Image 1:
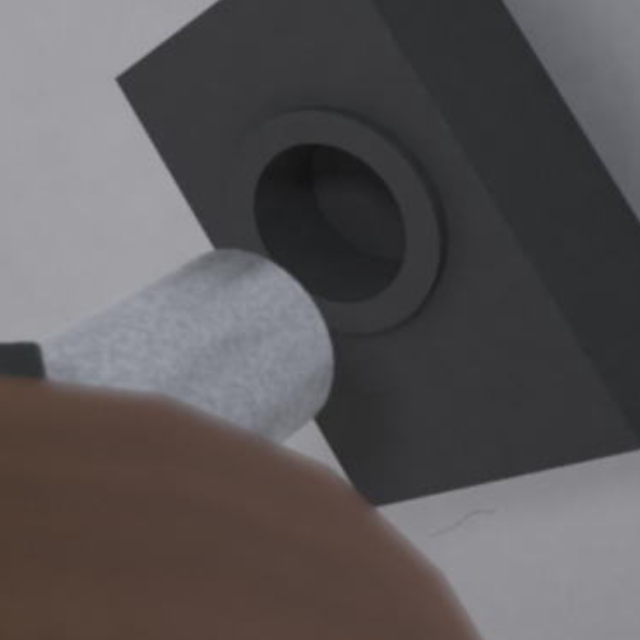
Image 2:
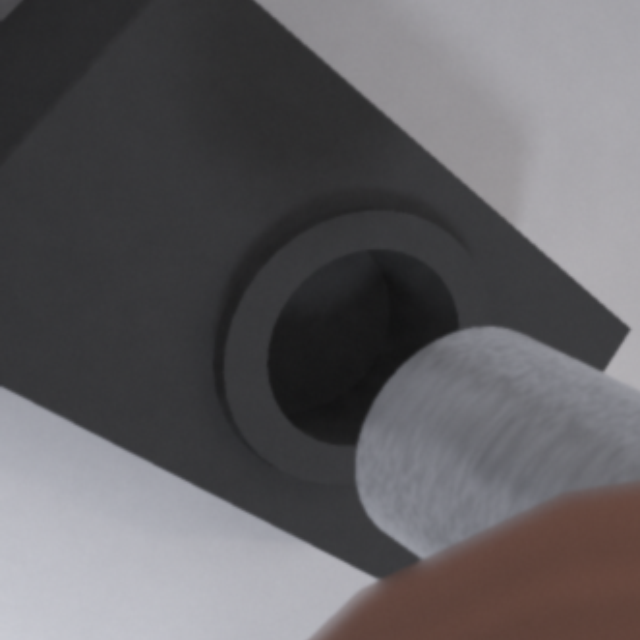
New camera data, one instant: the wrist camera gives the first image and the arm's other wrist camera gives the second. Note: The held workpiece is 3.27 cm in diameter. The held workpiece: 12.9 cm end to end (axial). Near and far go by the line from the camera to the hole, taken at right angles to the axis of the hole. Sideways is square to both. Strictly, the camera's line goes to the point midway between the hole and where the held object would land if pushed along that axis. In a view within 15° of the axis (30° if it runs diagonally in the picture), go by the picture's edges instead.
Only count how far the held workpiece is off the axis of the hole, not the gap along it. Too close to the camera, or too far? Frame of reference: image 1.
Too close.
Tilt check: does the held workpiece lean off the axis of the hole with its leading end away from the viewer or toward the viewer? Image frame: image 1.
Away
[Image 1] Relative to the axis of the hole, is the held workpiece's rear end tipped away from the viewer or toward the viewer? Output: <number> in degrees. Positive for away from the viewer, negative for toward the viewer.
-4.4
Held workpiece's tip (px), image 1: (244, 342)
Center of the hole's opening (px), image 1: (326, 224)
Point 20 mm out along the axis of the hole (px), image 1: (272, 261)
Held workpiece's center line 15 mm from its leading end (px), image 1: (193, 375)
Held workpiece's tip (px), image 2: (466, 436)
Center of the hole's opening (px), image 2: (369, 347)
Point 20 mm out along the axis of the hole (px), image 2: (434, 373)
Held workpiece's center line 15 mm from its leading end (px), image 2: (528, 473)
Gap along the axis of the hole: 46 mm
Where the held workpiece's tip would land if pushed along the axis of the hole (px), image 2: (305, 367)
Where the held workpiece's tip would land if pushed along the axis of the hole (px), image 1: (376, 242)
